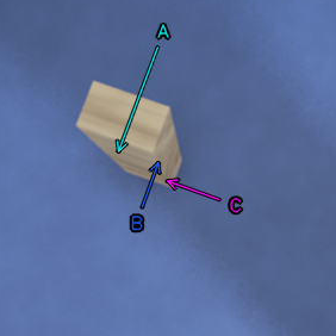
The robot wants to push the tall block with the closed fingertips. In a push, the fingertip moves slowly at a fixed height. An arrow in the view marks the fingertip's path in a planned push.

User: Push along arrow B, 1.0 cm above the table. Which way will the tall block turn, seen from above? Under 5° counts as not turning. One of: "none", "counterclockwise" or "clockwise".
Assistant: counterclockwise
